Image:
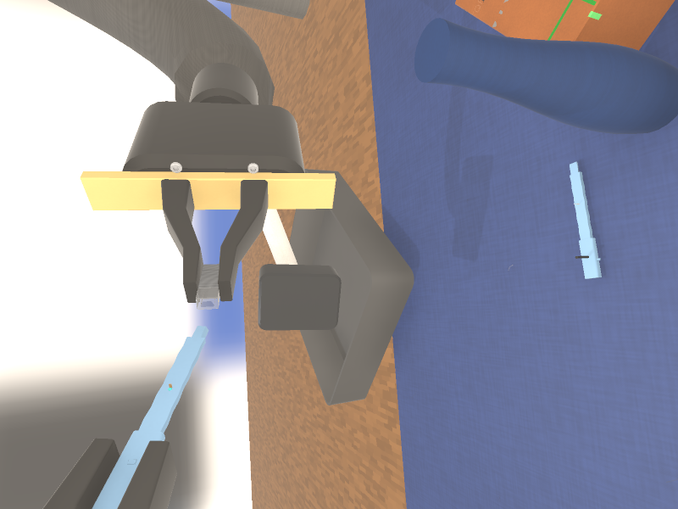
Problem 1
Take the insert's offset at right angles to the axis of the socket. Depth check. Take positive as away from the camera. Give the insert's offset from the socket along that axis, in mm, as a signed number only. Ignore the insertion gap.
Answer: -1

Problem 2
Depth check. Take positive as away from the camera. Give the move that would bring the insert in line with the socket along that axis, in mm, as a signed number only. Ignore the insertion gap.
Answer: +1

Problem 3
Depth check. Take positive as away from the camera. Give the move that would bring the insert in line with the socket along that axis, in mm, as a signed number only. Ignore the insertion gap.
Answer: +1

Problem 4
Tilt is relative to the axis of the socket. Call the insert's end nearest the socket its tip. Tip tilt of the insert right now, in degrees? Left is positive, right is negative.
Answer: -11°
